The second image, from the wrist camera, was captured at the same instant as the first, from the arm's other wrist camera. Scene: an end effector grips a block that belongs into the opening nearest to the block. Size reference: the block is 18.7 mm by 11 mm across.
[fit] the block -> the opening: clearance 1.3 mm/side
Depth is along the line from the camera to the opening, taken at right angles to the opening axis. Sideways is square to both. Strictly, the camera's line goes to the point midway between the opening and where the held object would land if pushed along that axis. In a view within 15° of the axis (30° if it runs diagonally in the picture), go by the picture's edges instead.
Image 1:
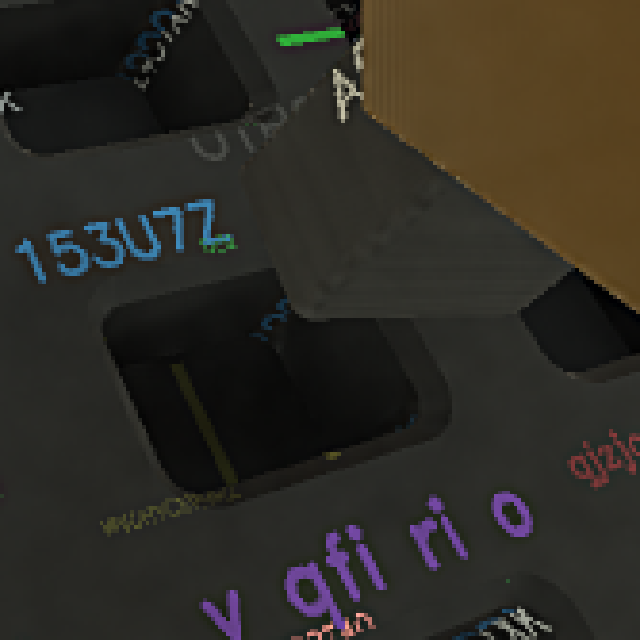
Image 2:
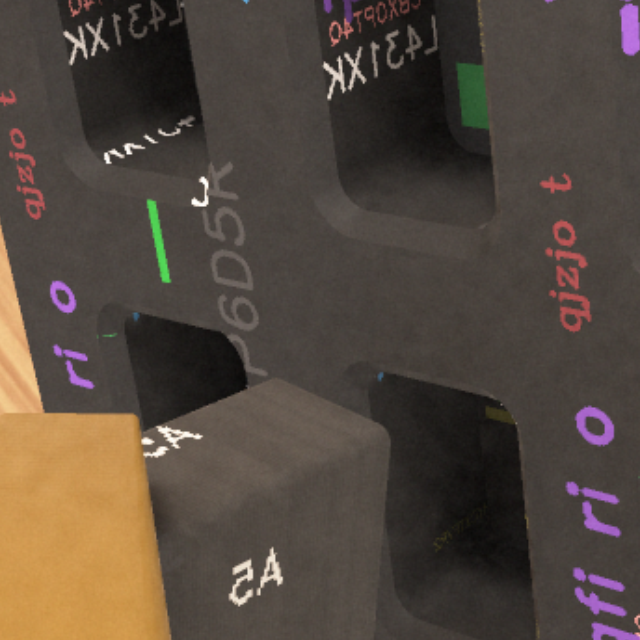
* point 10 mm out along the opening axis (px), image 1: (343, 284)
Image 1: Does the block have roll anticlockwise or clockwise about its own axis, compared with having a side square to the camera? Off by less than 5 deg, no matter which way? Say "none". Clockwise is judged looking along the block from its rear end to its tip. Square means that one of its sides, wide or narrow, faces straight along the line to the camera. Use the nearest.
clockwise
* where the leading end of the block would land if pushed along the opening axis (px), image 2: (408, 462)
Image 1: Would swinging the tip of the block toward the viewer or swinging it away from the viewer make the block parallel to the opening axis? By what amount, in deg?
away, 7 deg
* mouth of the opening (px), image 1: (274, 356)
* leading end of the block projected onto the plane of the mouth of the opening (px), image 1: (311, 313)
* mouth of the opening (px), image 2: (439, 524)
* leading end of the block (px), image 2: (322, 521)
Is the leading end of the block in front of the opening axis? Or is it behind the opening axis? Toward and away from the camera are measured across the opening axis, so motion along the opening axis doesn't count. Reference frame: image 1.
behind
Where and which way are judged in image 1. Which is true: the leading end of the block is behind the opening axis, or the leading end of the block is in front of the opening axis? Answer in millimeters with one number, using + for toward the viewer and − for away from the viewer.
-5.1
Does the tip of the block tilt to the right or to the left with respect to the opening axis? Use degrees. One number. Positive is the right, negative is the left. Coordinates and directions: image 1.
-2
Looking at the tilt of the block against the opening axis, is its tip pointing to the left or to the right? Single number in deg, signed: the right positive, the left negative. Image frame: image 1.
-2
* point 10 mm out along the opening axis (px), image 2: (351, 588)
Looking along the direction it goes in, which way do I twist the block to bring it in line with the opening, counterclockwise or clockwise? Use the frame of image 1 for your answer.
Twist it 9° counterclockwise.
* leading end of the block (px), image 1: (378, 242)
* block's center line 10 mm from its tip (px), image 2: (220, 573)
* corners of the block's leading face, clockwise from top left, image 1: (232, 167), (451, 176), (522, 316), (294, 321)
